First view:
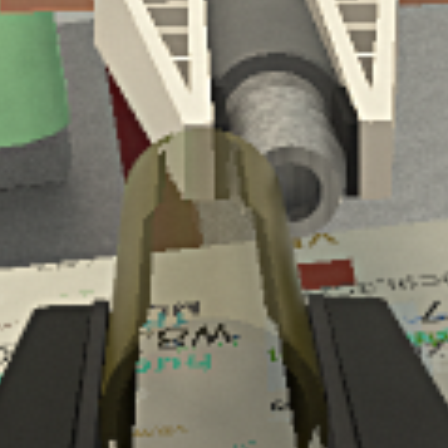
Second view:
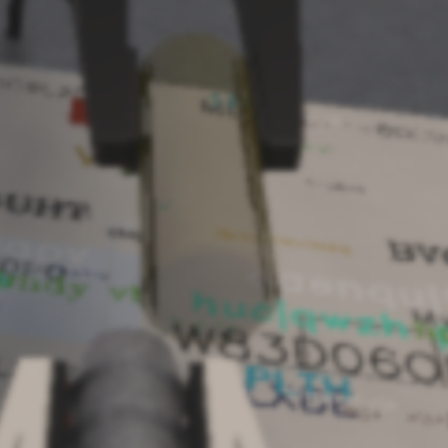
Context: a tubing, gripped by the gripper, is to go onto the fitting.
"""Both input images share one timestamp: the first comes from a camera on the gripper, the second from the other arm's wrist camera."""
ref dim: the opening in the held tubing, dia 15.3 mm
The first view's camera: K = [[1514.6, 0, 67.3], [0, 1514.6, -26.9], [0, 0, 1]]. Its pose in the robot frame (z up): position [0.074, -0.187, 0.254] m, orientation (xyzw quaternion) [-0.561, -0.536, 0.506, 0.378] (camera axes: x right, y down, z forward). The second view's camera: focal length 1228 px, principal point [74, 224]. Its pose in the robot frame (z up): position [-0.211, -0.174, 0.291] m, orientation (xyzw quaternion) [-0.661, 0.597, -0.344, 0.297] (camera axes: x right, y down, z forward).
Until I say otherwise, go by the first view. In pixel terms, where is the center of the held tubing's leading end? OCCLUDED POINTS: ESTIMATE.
[202, 204]

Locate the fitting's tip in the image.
[291, 192]

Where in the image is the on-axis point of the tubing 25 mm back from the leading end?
[206, 289]

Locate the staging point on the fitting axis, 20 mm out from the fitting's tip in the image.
[304, 253]

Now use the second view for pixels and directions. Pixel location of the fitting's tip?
[127, 361]

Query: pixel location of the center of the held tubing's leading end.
[209, 296]

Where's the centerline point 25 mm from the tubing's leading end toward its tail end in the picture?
[200, 182]

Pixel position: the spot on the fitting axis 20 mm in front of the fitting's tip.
[127, 258]

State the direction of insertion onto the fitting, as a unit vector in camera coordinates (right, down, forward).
[-0.03, 0.62, -0.79]

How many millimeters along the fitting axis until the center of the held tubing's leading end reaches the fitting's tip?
9.8 mm

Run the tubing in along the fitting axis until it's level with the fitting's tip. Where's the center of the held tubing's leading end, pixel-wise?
[213, 350]

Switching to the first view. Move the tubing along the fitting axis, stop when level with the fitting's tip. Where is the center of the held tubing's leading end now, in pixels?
[201, 177]

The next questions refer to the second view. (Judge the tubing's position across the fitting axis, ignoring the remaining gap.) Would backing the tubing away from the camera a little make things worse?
No

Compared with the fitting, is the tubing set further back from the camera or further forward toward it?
Further forward

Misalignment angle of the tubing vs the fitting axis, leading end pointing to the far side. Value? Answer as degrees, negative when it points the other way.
0

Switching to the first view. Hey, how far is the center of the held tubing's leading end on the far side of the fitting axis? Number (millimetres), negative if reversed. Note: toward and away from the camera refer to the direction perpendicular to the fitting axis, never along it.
-3.3

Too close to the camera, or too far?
Too close.
